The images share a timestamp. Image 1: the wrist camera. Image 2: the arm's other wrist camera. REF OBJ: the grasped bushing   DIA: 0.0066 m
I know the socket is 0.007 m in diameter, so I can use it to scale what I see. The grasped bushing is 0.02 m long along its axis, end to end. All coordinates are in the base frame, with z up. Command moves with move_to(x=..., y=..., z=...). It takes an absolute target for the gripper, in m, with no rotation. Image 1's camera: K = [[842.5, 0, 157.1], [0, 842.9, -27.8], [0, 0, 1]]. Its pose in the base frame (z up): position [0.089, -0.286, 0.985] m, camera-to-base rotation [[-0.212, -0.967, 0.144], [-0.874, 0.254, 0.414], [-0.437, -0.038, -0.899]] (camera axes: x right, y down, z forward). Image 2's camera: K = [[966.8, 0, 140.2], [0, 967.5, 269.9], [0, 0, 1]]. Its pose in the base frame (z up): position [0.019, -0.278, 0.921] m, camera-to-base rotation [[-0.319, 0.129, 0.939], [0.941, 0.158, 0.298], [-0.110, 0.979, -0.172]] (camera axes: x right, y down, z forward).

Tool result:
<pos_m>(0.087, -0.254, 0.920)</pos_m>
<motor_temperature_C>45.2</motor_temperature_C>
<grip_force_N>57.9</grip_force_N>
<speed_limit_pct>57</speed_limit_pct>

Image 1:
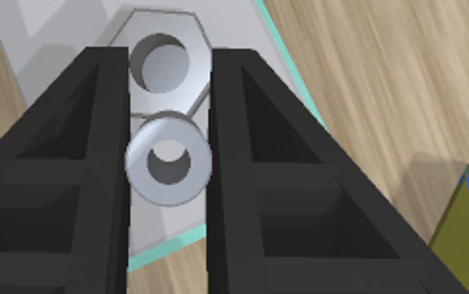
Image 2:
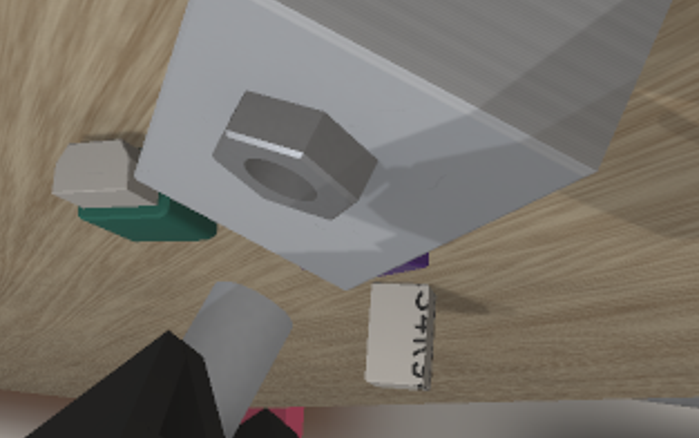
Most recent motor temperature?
45.2 C
